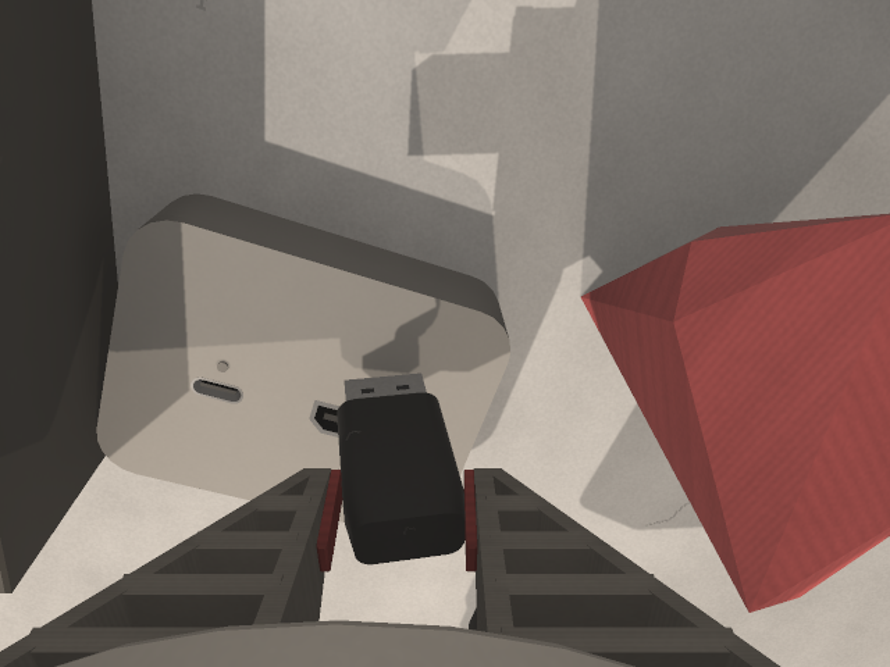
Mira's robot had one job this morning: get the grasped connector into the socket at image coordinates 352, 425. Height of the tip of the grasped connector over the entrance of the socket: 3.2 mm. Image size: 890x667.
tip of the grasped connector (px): (383,386)
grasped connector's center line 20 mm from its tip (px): (395,457)
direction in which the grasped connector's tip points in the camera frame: [-0.17, -0.50, 0.85]
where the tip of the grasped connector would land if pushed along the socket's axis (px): (384,377)
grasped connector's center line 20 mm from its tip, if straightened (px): (378,450)
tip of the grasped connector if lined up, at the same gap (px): (350,434)

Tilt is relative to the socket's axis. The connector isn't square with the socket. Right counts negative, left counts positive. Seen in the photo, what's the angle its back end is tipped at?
-8°

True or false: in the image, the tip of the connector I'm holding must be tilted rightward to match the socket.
True

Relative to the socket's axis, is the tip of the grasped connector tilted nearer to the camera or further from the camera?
nearer

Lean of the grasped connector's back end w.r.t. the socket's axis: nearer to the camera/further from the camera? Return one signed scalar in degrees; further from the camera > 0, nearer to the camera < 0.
3

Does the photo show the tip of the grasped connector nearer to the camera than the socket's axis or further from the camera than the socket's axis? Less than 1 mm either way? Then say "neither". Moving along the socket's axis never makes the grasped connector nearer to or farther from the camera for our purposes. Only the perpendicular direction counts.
nearer

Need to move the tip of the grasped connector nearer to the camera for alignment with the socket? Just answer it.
no

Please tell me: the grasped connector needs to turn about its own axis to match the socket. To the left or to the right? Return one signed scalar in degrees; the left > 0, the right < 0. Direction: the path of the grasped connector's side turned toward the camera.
-19

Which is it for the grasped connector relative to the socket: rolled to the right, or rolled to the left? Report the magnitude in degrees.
19° left
